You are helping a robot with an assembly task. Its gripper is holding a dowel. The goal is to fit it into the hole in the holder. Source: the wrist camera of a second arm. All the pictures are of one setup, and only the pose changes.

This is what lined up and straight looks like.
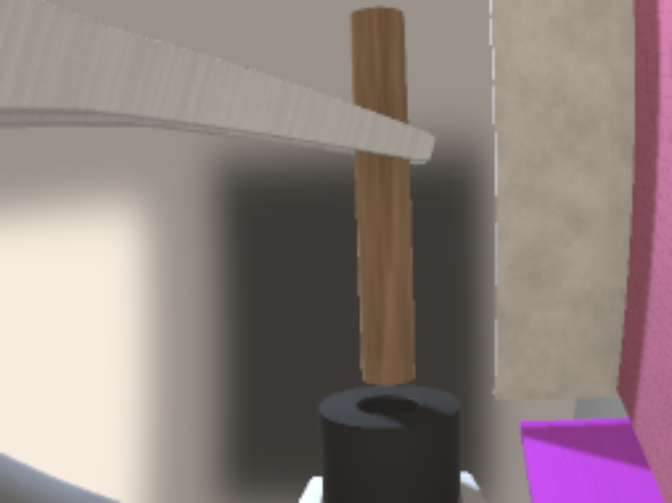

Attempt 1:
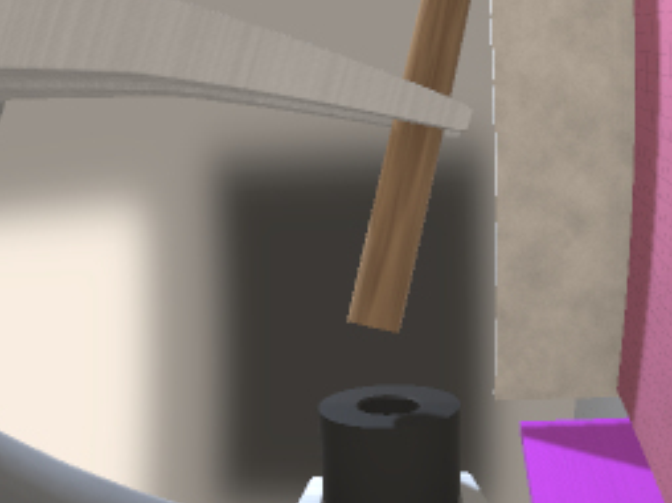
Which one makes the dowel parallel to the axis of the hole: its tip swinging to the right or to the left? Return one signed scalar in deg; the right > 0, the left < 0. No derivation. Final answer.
14.5
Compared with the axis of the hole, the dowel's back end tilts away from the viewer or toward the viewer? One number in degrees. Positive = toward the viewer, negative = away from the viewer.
-9.6
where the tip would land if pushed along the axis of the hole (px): (375, 404)
